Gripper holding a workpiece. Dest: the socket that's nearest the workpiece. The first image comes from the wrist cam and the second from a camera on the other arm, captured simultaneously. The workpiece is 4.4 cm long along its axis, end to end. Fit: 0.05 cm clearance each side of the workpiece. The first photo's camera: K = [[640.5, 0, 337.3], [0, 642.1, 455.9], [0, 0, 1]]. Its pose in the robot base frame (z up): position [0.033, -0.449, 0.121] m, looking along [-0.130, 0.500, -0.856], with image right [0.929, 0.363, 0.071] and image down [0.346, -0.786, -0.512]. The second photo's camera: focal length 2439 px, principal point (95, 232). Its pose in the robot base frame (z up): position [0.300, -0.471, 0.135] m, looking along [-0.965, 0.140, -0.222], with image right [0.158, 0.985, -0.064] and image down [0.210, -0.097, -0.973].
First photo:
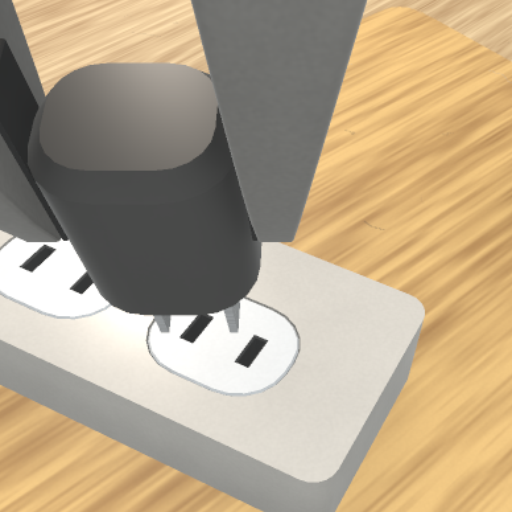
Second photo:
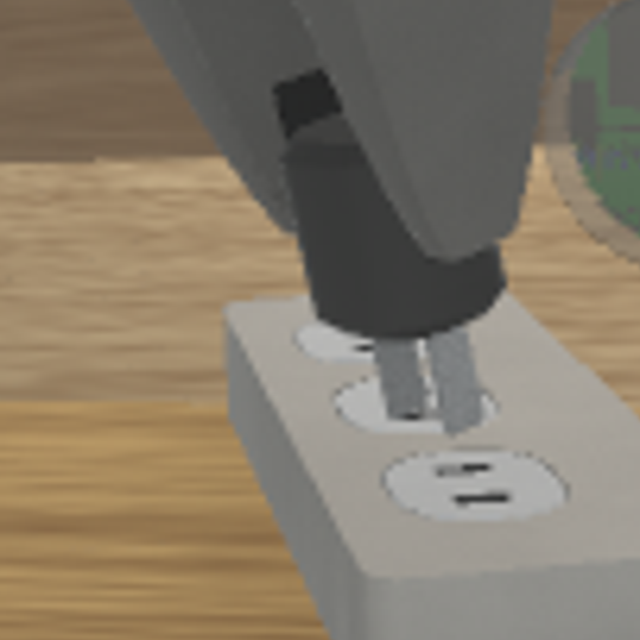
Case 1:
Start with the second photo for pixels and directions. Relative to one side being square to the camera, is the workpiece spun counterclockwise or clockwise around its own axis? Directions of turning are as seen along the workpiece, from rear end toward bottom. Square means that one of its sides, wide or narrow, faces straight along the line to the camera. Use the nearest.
counterclockwise
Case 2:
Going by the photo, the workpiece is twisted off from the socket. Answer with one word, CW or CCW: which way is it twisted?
CCW
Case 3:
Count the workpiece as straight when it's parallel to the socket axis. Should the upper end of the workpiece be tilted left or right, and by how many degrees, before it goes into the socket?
Right, 10 degrees
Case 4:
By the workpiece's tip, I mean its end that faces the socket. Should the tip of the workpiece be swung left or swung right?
It should be swung left.
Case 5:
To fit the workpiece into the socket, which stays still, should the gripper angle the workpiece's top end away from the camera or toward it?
Angle the top end 3 degrees away from the camera.
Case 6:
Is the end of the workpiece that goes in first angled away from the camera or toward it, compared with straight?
away
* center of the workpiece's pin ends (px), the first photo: (201, 319)
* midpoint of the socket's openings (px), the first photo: (224, 339)
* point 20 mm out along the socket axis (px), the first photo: (214, 262)
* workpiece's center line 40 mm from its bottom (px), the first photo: (139, 142)
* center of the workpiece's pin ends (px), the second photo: (437, 421)
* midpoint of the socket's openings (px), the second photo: (473, 483)
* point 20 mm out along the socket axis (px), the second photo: (468, 347)
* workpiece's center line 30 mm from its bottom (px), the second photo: (391, 220)
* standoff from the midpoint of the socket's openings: 9.3 mm
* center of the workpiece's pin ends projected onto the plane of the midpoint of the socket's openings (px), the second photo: (439, 483)
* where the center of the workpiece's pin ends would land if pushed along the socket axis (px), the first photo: (206, 351)
